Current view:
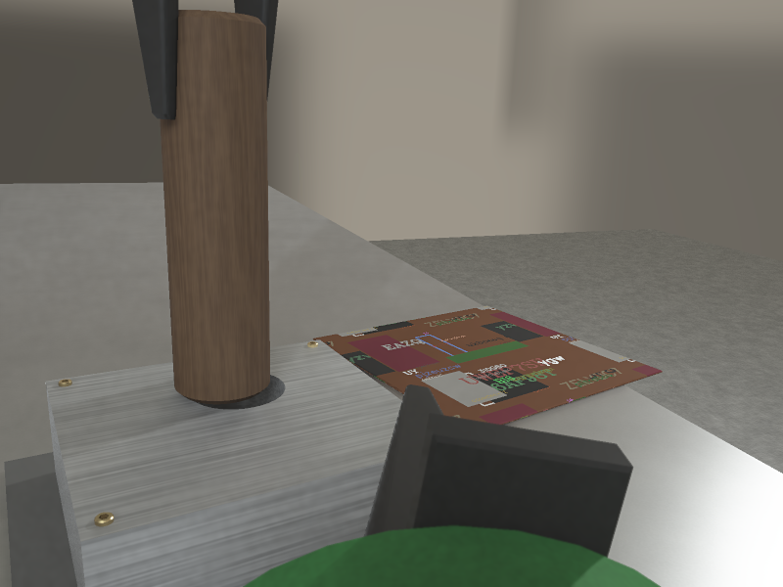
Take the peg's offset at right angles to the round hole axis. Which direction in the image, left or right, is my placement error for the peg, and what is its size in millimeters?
Left, 5 mm
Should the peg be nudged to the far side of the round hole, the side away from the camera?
No
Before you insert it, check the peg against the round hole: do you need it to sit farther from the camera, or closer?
Closer
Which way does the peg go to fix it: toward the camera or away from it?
Toward the camera, 2 mm.
